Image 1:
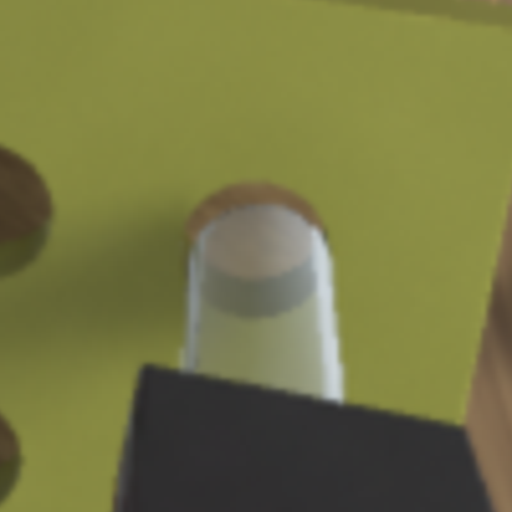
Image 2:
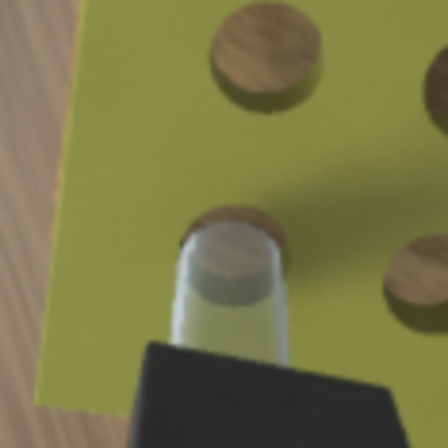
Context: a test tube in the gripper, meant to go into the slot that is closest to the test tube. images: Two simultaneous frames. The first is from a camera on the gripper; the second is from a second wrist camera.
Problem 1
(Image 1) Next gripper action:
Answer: It's lined up and straight, so push it straight in.
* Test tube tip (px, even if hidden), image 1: (259, 263)
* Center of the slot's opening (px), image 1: (254, 251)
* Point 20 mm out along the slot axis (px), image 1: (254, 364)
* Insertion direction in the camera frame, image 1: [0.00, -0.29, 0.96]
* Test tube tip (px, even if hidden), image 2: (230, 265)
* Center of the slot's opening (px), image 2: (234, 256)
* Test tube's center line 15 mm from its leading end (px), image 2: (230, 328)
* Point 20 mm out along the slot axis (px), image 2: (234, 341)
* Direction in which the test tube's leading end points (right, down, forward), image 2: [0.00, -0.29, 0.96]
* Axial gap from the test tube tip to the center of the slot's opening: 2.5 mm
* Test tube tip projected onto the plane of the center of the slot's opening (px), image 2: (230, 256)
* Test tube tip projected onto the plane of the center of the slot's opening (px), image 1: (259, 251)
